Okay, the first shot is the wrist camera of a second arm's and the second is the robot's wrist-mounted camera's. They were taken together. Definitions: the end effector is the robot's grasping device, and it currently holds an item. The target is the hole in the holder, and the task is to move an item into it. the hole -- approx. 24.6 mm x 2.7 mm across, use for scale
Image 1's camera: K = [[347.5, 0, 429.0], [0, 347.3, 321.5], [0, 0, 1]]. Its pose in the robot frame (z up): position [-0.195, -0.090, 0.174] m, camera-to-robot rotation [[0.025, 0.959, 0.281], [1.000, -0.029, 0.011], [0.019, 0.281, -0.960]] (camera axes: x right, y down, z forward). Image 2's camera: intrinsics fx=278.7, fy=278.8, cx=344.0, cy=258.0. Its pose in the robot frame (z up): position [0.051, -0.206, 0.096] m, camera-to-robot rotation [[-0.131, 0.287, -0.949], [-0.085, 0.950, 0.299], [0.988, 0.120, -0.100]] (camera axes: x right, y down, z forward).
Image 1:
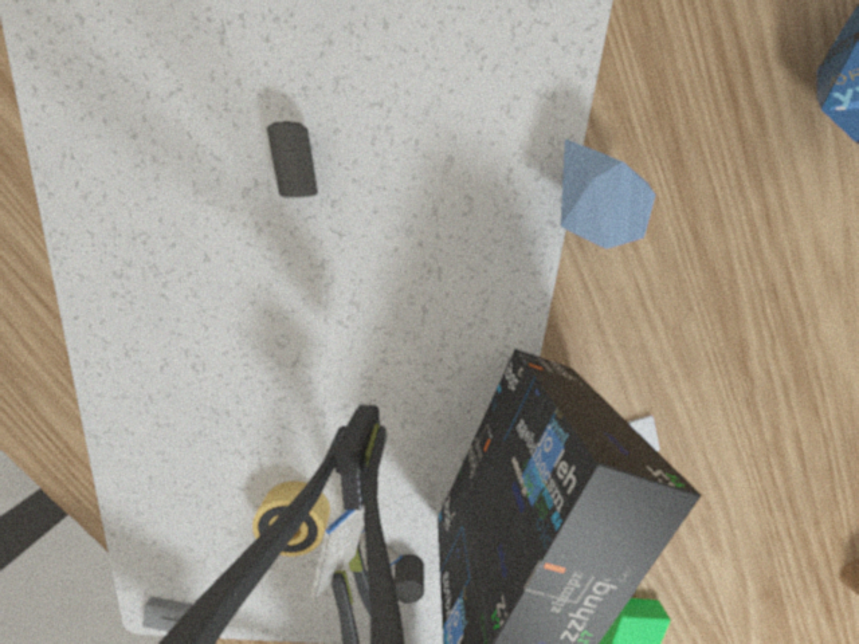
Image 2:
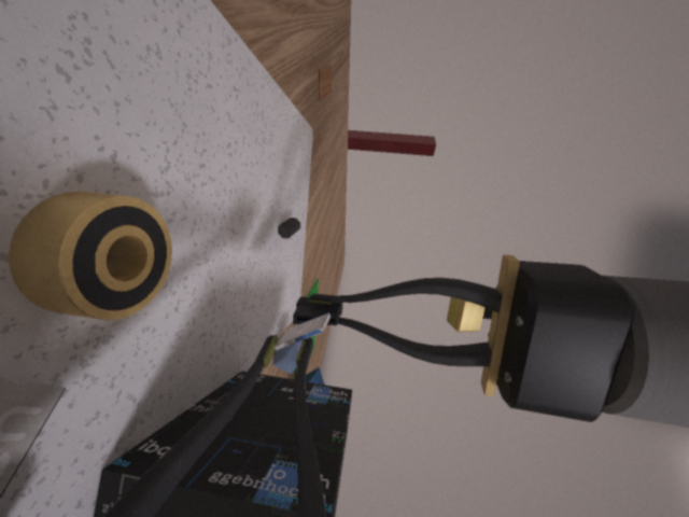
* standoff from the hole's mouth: 1.29 cm

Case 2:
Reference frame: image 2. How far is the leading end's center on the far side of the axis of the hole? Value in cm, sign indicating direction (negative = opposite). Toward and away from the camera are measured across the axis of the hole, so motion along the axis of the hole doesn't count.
-0.59

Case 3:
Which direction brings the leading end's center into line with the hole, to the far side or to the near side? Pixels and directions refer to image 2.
far side
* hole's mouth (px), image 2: (315, 320)
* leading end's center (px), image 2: (310, 321)
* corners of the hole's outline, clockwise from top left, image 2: (295, 317), (334, 319), (334, 322), (295, 321)
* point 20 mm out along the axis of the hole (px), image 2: (308, 338)

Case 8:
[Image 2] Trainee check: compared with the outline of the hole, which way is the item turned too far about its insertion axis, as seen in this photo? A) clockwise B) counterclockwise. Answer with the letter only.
B

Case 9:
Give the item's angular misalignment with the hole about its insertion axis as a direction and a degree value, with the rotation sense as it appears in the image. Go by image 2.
anticlockwise 23 deg

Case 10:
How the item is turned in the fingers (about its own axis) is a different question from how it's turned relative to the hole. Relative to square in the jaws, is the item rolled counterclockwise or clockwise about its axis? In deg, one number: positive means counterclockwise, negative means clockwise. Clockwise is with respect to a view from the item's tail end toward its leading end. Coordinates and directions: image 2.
23
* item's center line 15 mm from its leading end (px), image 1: (342, 541)
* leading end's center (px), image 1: (349, 510)

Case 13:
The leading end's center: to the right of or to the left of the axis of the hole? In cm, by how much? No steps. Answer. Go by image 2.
left, 0.22 cm

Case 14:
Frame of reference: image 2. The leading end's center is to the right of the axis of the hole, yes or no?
no
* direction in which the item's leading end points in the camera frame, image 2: [0.05, -0.02, 1.00]

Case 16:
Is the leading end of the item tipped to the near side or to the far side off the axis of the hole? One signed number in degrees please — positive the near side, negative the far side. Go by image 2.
-15
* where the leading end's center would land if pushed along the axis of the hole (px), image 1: (346, 481)
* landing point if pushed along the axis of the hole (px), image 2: (314, 311)
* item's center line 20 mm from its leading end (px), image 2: (303, 331)
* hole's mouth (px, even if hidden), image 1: (362, 481)
